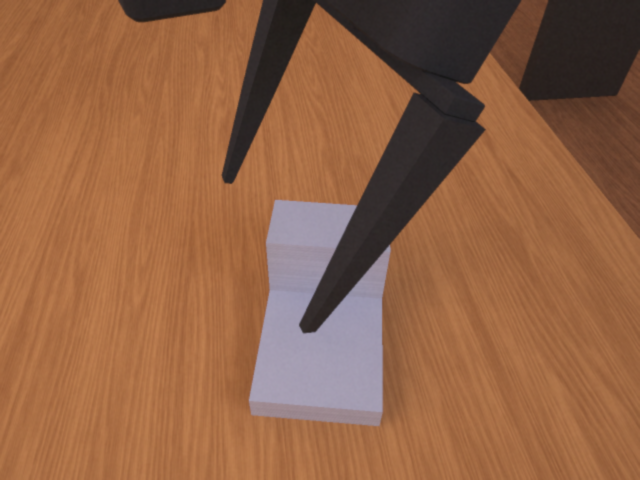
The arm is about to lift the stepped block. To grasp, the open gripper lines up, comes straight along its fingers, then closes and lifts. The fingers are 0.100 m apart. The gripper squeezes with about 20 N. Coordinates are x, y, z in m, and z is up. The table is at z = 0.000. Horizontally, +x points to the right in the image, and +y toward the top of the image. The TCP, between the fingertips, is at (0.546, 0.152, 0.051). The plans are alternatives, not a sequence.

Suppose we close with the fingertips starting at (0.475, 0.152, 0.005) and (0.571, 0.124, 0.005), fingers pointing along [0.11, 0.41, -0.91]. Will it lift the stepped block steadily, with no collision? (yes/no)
no

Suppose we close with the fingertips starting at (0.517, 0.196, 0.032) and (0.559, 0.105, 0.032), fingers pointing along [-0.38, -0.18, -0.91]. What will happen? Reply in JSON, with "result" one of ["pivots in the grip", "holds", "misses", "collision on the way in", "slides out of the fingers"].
{"result": "slides out of the fingers"}

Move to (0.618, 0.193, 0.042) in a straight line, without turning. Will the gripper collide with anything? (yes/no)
no
